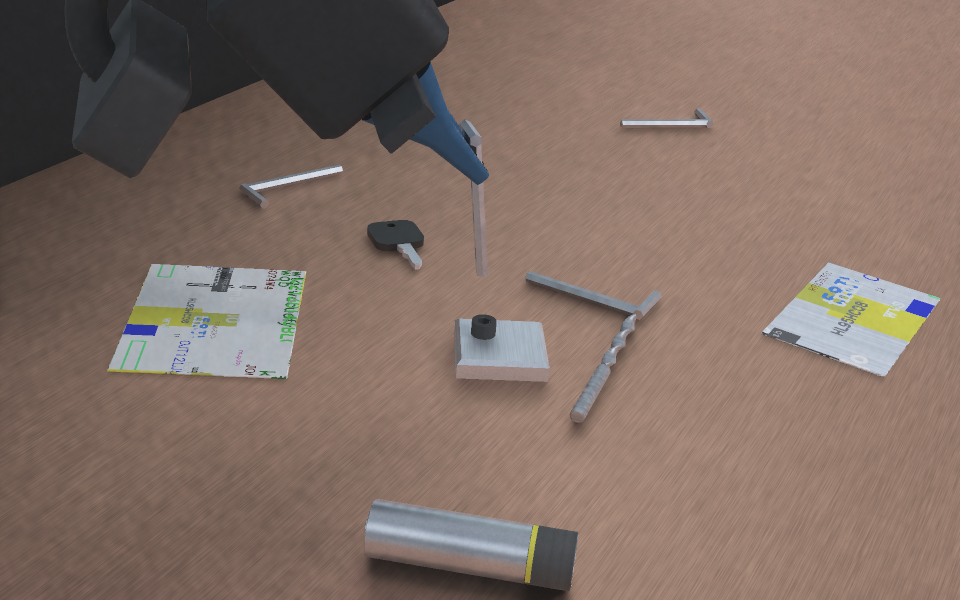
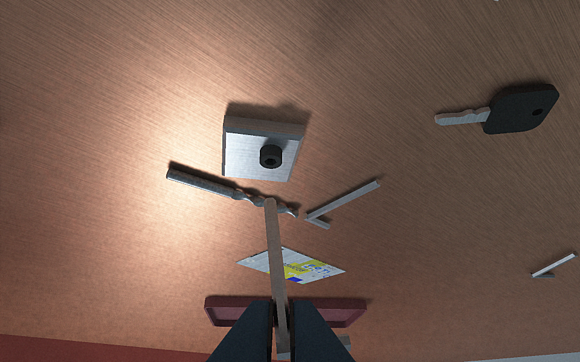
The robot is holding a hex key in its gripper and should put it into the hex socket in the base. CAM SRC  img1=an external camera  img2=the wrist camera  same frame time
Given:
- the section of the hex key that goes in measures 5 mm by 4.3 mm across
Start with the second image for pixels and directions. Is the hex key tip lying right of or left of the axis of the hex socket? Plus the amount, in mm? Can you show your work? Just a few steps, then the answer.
Tip at [269, 200], hex socket at [270, 162]
Gap along the axis ≈ 21.0 mm
Pushed straight in, it lands at [271, 158]
Its miss has a component of 0.3 px right
Scale that way ≈ 2.29 px/mm
Offset = 0.3 / 2.29 = 0.1 mm
So: Right, 0.1 mm
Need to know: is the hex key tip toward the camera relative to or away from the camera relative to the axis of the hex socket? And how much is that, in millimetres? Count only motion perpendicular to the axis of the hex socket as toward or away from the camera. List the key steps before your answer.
The second image: tip at [269, 200], hex socket at [270, 162]
The first image: tip at [482, 274], hex socket at [484, 320]
Let g be the gap along the axis, d the offset away from the second image's camera, and s the offset to the right in the second image
s ≈ 0.1 mm
In the second image it looks 15.3 mm out along the axis: 0.8 g + 0.6 d = 15.3
In the first image it looks -2.4 mm across the axis (right is positive): 0.98 d - 0.2 s = -2.4
Solving: g = 20.9 mm, d = -2.4 mm
So: Toward, 2.4 mm
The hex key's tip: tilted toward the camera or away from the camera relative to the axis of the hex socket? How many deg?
Away, 6°
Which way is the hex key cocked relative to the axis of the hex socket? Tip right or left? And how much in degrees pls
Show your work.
Tip at [269, 200]
50 mm back along its center line: [283, 331]
If it were straight, that would be at [265, 336]
The difference has a component of 17.4 px right
At about 3.21 px/mm, that's 17.4 / 3.21 = 5.4 mm
Its rear end leans asin(5.4 / 50) = 6° that way, so its tip points left
So: Left, 6°
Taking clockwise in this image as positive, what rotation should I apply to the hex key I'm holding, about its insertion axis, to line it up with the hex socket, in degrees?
+9°
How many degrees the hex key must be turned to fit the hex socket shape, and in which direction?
9° clockwise
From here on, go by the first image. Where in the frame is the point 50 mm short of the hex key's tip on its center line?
[475, 152]
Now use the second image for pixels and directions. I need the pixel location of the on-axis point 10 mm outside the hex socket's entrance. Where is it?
[270, 181]
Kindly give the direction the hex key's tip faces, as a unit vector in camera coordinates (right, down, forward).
[-0.12, -0.77, 0.63]
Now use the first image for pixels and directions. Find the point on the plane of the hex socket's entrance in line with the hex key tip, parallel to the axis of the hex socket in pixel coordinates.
[478, 320]
